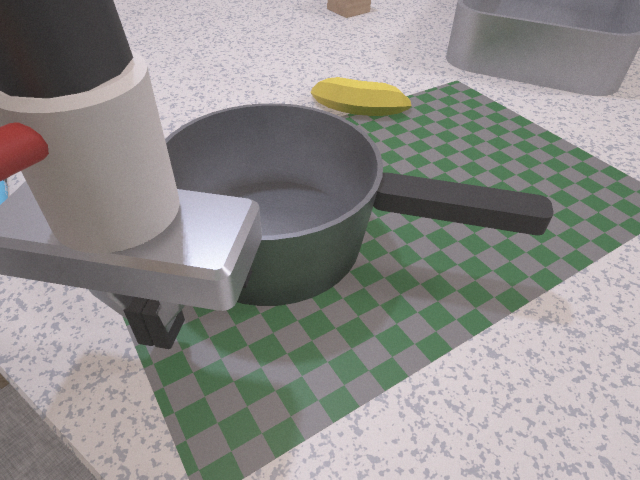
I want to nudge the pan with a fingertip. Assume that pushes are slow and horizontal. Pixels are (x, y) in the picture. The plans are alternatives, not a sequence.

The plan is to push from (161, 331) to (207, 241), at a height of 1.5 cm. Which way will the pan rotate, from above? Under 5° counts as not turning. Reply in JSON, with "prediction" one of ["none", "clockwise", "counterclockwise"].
{"prediction": "clockwise"}

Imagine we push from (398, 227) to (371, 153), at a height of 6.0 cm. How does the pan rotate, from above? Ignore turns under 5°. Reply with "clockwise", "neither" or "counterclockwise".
counterclockwise
